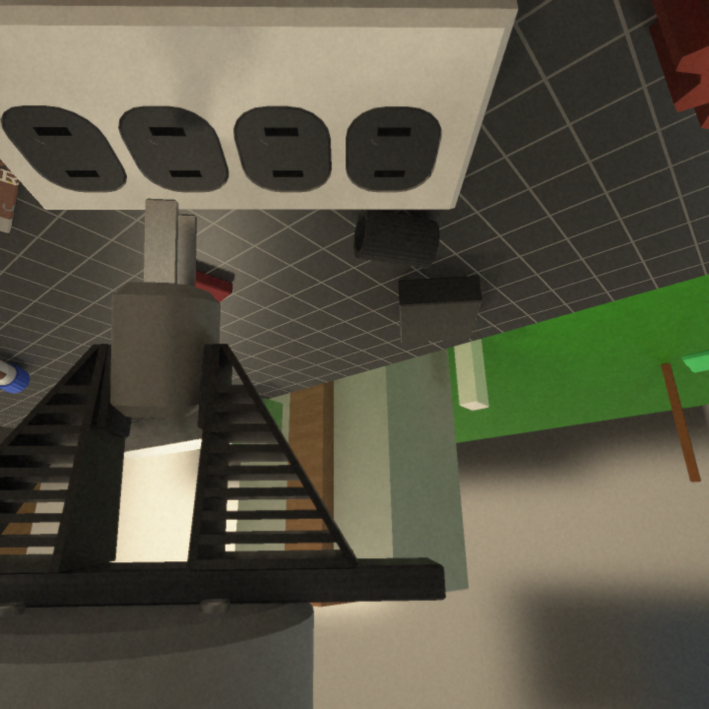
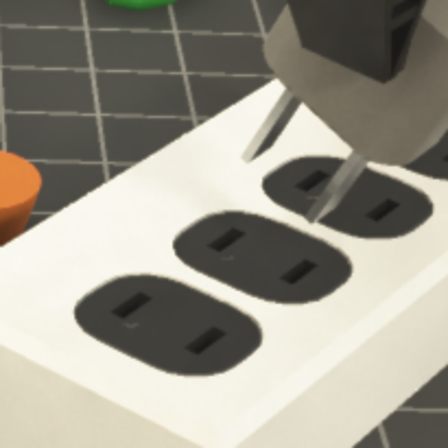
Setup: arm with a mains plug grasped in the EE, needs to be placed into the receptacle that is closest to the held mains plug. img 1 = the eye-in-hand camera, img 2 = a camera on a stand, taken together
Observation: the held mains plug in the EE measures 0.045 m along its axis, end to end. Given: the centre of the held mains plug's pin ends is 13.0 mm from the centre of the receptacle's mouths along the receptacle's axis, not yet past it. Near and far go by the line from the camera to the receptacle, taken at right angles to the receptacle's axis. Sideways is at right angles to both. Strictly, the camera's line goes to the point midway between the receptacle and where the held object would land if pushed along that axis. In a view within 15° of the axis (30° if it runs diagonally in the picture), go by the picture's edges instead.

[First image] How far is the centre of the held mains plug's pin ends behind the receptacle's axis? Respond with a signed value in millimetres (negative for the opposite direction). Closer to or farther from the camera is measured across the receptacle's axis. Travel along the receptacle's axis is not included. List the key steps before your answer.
The first image: tip at (172, 207), receptacle at (177, 153)
The second image: tip at (286, 183), receptacle at (262, 255)
Let g be the gap along the axis, d the offset away from the first image's camera, and s the offset to the right in the first image
s ≈ 0.8 mm
In the first image it looks 11.1 mm out along the axis: 0.75 g + 0.66 d = 11.1
In the second image it looks 10.6 mm out along the axis: 0.85 g - 0.41 d + 0.33 s = 10.6
Solving: g = 13.1 mm, d = 1.9 mm
Answer: 1.9
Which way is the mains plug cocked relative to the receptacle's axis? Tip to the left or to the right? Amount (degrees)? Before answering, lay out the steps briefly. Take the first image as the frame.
Tip at (172, 207)
30 mm back along its center line: (170, 344)
If it were straight, that would be at (154, 332)
The difference has a component of 18.0 px to the right
At about 5.13 px/mm, that's 18.0 / 5.13 = 3.5 mm
Its rear end leans asin(3.5 / 30) = 7° that way, so its tip points to the left
Answer: Left, 7°
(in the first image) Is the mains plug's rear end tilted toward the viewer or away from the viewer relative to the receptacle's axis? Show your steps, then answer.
If it were straight, the mains plug would be seen about 54° from end-on
It's seen about 77° from end-on
Its rear end leans 77 - 54 = 23° away from the viewer, so its tip points toward the viewer
Answer: Away
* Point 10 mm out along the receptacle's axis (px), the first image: (171, 189)
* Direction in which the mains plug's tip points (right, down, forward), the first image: [0.04, -1.00, -0.04]
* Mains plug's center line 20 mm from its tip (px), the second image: (352, 88)
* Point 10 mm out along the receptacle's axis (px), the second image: (271, 196)
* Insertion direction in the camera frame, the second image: [-0.05, 0.78, 0.62]
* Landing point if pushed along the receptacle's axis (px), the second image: (274, 261)
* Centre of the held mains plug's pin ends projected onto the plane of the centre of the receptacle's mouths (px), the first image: (179, 160)
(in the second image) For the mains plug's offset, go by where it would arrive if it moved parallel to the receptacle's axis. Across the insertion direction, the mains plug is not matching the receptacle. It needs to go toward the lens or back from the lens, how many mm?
Back from the lens, 1.0 mm.
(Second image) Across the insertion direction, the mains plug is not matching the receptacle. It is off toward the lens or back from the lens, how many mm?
Toward the lens, 1.0 mm.
